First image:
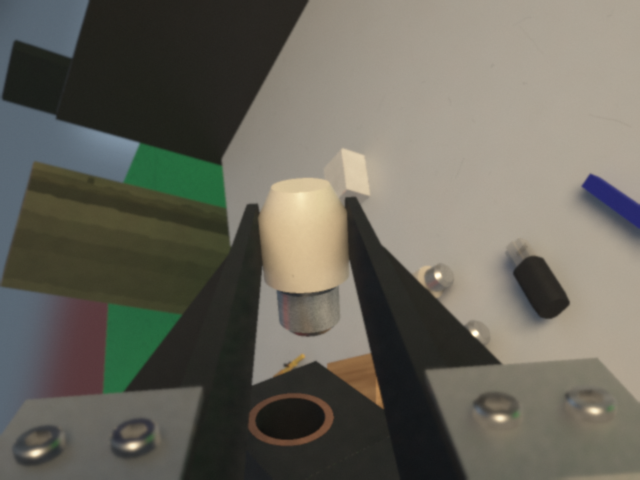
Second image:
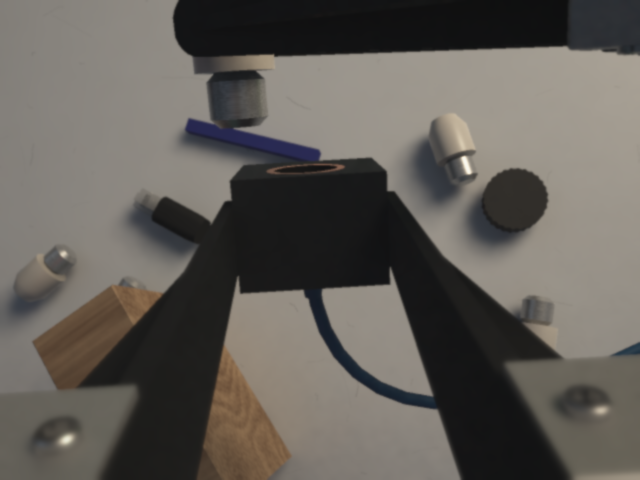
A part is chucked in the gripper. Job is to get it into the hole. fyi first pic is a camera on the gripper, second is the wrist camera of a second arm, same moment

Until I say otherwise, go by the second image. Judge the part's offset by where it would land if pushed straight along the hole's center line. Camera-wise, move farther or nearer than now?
Nearer

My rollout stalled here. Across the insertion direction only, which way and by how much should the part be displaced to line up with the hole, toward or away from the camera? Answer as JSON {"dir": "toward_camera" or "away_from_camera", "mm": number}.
{"dir": "toward_camera", "mm": 18.0}

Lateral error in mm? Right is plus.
-15.7 mm

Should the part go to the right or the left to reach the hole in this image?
The right
